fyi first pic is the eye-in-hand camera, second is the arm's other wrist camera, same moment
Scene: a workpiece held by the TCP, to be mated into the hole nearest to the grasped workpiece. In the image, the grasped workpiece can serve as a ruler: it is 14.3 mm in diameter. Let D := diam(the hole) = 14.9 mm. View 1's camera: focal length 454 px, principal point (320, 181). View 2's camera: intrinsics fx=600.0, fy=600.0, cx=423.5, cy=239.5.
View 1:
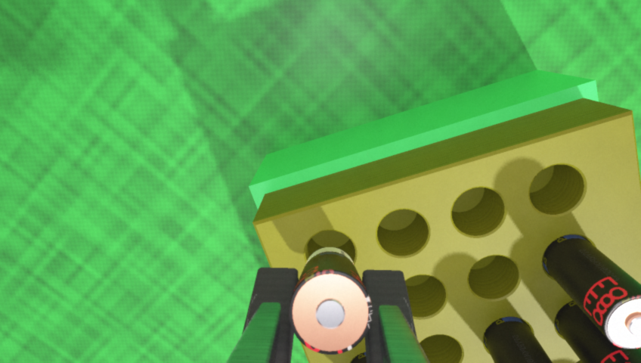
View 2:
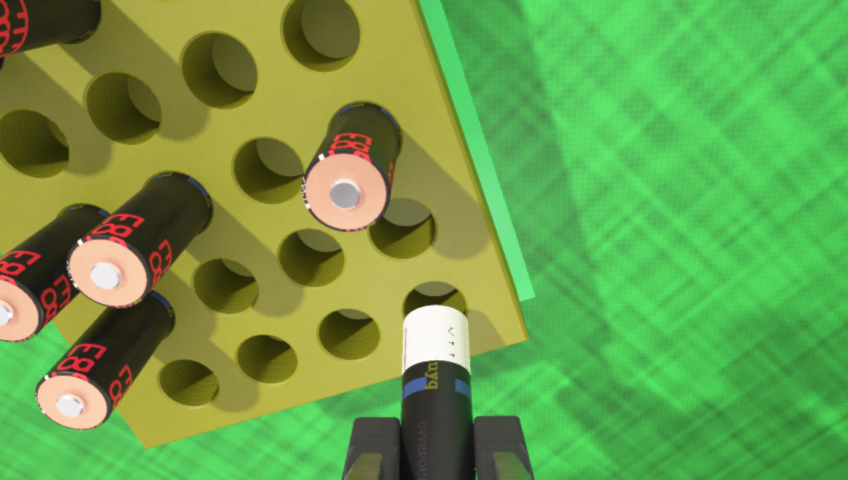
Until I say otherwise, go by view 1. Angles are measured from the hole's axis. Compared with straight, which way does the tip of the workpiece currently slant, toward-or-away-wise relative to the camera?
Away from the camera

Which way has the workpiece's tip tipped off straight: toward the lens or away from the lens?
Away from the lens, by 22°.

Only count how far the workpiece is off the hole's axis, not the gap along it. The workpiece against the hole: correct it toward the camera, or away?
toward the camera
